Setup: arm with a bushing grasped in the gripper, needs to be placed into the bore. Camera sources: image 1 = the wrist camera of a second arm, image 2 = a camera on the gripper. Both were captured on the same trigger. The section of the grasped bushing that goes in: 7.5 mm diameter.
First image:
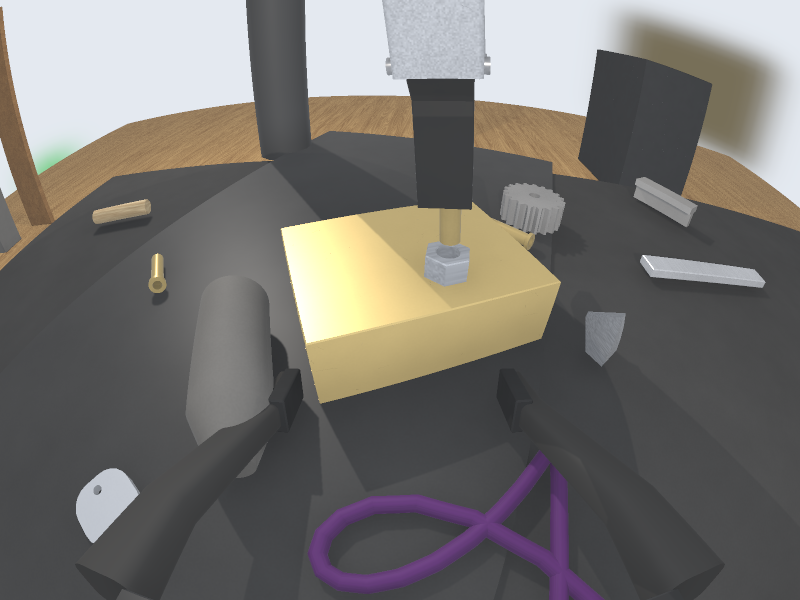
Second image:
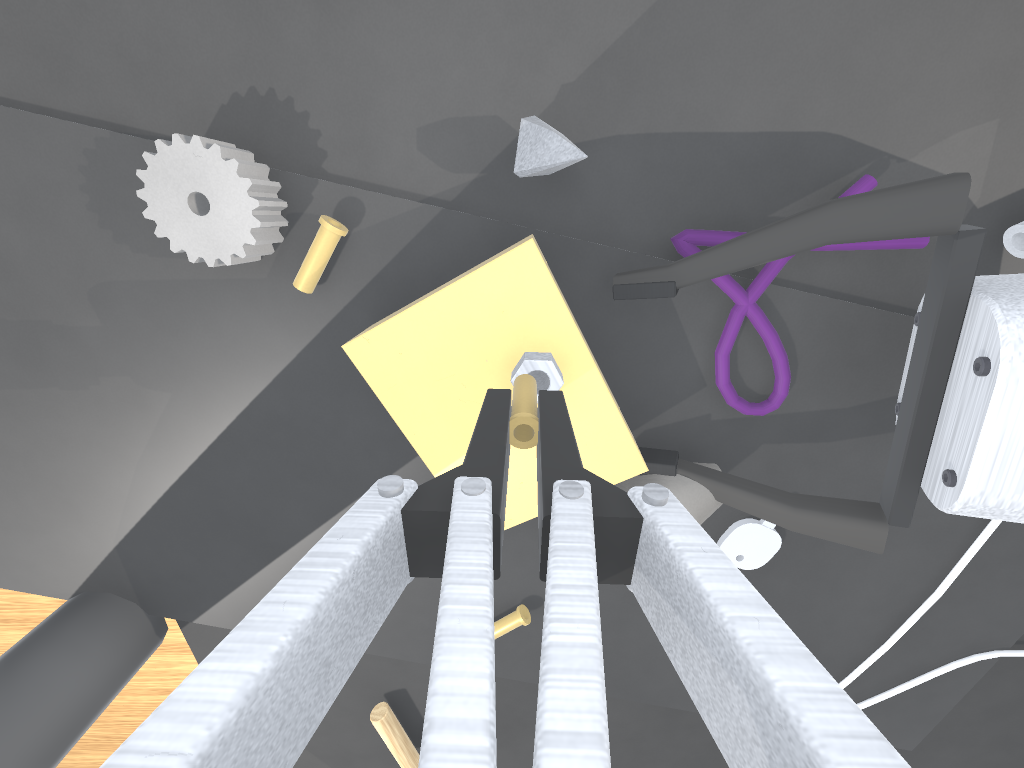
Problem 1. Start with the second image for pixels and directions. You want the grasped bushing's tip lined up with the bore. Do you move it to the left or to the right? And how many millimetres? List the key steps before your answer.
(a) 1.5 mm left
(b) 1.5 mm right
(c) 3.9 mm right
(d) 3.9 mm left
Tip at [525, 384], bore at [537, 382]
Gap along the axis ≈ 2.3 mm
Pushed straight in, it lands at [525, 381]
Its miss has a component of 12.0 px to the left
Scale that way ≈ 3.04 px/mm
Offset = 12.0 / 3.04 = 3.9 mm
Answer: c

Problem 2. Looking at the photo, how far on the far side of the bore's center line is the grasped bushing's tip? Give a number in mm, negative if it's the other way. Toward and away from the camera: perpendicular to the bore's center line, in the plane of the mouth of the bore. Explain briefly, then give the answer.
The second image: tip at [525, 384], bore at [537, 382]
The first image: tip at [450, 240], bore at [448, 251]
Let g be the gap along the axis, d the offset away from the second image's camera, and s the offset to the right in the second image
s ≈ -3.9 mm
In the second image it looks 0.4 mm out along the axis: 0.37 g + 0.93 d + 0.04 s = 0.4
In the first image it looks 4.1 mm out along the axis: 0.84 g - 0.01 d - 0.53 s = 4.1
Solving: g = 2.4 mm, d = -0.4 mm
Answer: -0.4

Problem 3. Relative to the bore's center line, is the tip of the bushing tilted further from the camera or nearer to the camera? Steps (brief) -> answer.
Tip at [525, 384]
20 mm back along its center line: [524, 415]
If it were straight, that would be at [523, 411]
The difference has a component of 4.9 px further from the camera
At about 3.21 px/mm, that's 4.9 / 3.21 = 1.5 mm
Its rear end leans asin(1.5 / 20) = 4° that way, so its tip points nearer to the camera
Answer: nearer
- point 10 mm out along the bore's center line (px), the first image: [450, 226]
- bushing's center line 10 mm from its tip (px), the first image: [450, 215]
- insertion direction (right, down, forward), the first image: [-0.01, 0.76, 0.64]
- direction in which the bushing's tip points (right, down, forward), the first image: [0.06, 0.77, 0.64]
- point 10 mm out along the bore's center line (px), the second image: [537, 394]
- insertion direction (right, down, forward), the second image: [0.03, -0.37, 0.93]
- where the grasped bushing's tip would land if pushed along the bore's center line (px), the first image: [449, 245]

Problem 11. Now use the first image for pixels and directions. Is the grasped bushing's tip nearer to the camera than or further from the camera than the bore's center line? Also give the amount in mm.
4.0 mm further

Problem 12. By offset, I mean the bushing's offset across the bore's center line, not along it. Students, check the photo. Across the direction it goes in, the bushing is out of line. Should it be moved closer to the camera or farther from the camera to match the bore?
Closer

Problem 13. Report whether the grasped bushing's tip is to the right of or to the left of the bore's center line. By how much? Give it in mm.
0.2 mm right
